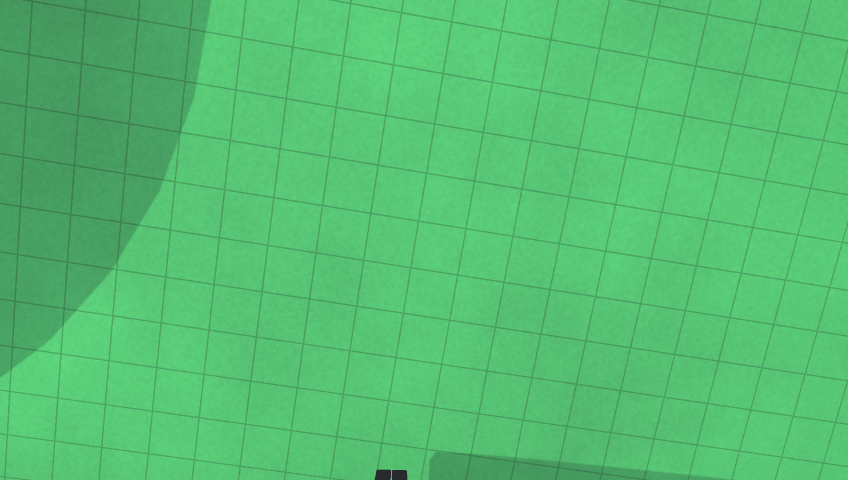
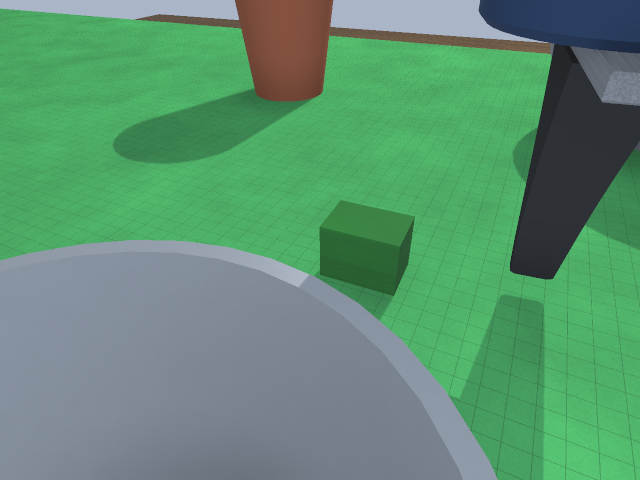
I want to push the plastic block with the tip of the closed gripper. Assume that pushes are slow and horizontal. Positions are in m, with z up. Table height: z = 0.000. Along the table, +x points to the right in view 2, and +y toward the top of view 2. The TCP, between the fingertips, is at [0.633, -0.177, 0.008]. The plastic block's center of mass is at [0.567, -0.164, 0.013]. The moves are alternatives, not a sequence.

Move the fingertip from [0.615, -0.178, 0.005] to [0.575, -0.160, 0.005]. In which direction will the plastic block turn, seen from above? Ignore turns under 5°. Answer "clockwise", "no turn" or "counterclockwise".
counterclockwise

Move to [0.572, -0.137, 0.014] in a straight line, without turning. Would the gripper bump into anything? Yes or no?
No

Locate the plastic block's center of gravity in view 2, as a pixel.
[366, 246]

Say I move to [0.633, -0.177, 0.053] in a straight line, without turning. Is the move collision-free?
Yes

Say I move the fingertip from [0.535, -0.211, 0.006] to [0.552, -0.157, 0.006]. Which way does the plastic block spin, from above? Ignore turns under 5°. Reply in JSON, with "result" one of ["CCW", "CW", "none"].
{"result": "CW"}

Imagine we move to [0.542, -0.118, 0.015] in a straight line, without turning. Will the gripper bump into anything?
No.

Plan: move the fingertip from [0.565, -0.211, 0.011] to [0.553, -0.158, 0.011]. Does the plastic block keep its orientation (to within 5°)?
No.

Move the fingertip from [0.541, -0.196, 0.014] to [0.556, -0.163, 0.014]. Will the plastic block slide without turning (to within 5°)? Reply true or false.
false

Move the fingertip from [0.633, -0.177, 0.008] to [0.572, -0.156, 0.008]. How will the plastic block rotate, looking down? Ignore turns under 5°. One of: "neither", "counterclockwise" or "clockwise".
counterclockwise

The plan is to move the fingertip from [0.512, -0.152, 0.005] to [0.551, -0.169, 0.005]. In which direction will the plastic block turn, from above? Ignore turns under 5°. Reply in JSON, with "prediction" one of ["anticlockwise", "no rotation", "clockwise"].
{"prediction": "anticlockwise"}
